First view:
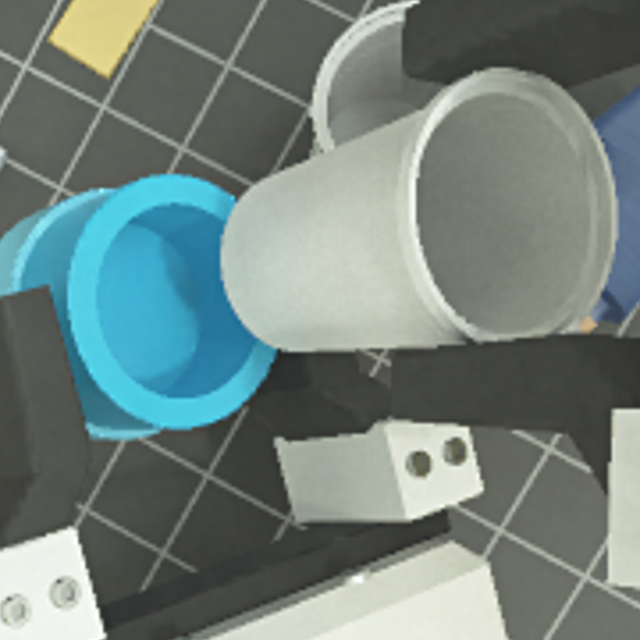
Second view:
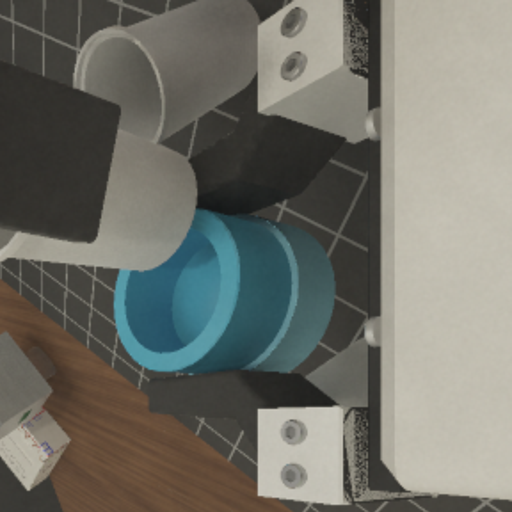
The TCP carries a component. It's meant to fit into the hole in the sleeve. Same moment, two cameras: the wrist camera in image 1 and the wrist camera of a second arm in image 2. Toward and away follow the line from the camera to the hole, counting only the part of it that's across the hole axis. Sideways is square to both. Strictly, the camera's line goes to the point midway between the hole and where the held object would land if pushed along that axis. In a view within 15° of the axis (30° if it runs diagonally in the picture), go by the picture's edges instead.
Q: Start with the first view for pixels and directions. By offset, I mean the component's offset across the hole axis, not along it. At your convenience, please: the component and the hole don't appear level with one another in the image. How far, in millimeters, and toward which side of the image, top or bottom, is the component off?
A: Toward the top, 2.0 mm

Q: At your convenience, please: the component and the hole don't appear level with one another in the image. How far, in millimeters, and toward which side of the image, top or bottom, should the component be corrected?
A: Toward the bottom, 2.0 mm

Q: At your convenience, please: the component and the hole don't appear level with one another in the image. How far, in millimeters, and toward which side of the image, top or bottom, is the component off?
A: Toward the top, 2.0 mm

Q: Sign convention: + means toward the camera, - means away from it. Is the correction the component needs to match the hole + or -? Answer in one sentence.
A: The correction is +.

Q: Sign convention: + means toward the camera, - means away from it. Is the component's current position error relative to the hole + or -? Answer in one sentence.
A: The error is -.

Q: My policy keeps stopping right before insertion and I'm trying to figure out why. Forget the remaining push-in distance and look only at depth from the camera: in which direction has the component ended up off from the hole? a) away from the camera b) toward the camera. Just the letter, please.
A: a
